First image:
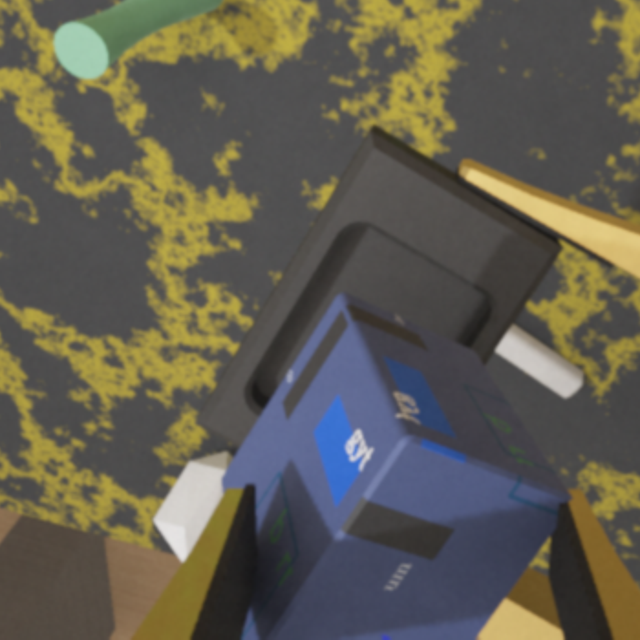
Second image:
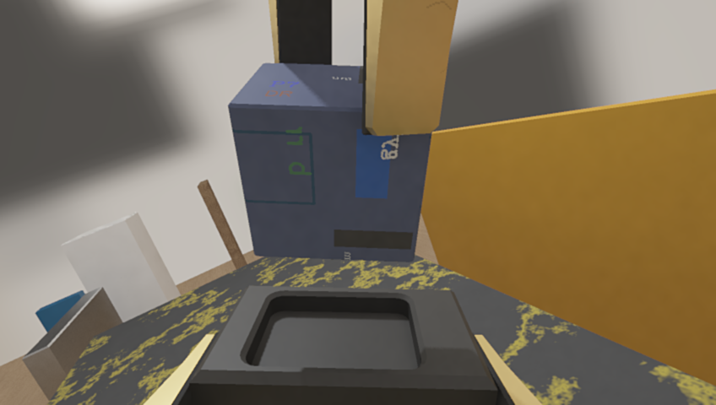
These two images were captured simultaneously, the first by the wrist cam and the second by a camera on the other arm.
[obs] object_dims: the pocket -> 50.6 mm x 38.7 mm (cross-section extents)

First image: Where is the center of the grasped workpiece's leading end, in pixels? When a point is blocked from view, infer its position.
(350, 414)

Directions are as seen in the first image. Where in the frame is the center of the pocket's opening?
(370, 353)

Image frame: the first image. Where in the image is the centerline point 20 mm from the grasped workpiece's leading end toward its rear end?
(376, 483)

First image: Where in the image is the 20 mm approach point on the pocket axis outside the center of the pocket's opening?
(365, 391)

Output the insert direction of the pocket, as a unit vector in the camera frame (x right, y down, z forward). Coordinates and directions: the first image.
[-0.02, -0.21, 0.98]

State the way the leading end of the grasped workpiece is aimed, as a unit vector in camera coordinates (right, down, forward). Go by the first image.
[-0.30, -0.36, 0.89]

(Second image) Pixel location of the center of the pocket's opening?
(336, 323)

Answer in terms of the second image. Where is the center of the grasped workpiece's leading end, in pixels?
(337, 224)

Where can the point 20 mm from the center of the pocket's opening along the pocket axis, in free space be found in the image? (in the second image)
(336, 267)

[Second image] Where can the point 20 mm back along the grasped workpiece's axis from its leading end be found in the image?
(337, 167)

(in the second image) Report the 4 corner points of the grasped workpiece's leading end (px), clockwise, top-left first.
(278, 194), (404, 198), (411, 262), (255, 256)

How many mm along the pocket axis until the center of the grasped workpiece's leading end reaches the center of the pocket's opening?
33 mm

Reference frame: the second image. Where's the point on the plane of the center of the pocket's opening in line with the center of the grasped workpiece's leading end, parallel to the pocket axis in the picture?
(337, 319)

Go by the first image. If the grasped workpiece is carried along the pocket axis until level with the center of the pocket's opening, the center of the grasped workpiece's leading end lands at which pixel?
(360, 347)

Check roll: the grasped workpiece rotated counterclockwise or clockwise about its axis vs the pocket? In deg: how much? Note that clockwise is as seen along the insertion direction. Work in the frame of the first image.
1 deg clockwise

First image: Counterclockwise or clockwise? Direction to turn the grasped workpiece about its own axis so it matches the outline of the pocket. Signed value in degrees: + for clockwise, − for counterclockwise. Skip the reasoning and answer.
-1

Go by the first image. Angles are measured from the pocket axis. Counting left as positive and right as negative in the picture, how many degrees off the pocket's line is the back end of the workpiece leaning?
-17°

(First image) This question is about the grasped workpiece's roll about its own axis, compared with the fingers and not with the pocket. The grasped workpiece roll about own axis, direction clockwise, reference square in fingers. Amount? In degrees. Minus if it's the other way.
33

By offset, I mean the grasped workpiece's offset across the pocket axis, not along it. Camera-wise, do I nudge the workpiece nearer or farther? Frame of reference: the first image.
farther

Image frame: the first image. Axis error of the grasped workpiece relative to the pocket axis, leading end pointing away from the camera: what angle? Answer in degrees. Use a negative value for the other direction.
-7

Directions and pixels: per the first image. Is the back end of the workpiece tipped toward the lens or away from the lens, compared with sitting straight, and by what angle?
Away from the lens, 7°
